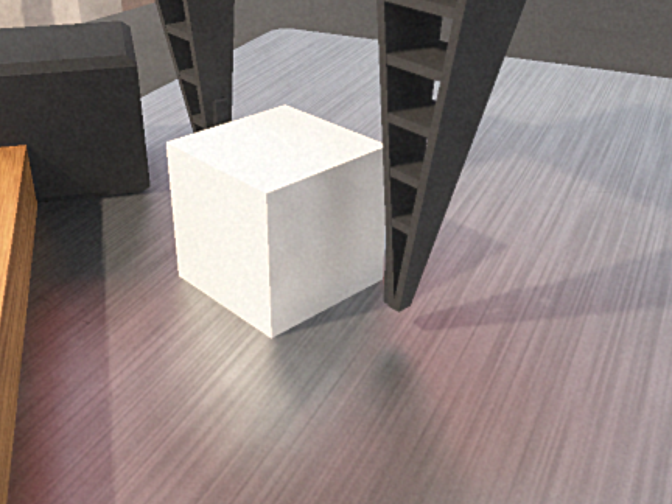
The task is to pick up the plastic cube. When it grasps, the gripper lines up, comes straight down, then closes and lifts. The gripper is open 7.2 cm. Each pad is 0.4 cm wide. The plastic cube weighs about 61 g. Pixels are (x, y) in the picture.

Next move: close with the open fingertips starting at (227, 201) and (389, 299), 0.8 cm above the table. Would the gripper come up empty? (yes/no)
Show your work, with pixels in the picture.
Way in: clear.
The fingers overlap it by 3.3 cm from their tips.
Width at the pads: 4.0 cm
Once gripped, the pads press on it head-on.
Weight: about 61 g
Center of mass: (278, 213), 0.7 cm horizontally from the middle of where it's gripped
The pads can hold that.
Answer: no
